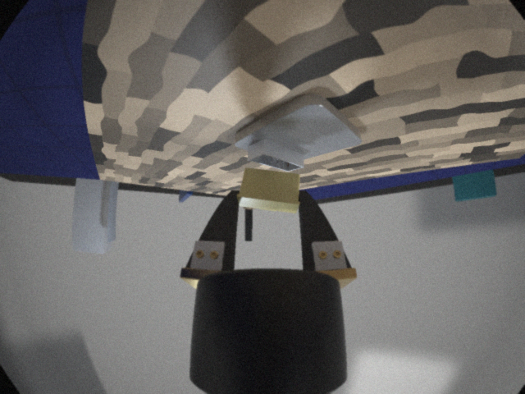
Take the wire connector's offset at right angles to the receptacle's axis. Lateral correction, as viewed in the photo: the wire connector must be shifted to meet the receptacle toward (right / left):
Right
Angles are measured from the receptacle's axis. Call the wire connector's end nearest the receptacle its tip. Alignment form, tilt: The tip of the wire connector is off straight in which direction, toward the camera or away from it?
The tip is off straight by 18.5° away from the camera.
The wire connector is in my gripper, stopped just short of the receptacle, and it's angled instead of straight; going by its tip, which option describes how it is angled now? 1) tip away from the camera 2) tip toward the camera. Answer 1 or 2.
1
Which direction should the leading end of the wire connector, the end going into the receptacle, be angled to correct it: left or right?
left
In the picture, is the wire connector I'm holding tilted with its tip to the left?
No
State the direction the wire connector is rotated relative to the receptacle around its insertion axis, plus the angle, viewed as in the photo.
counterclockwise, 42.8°
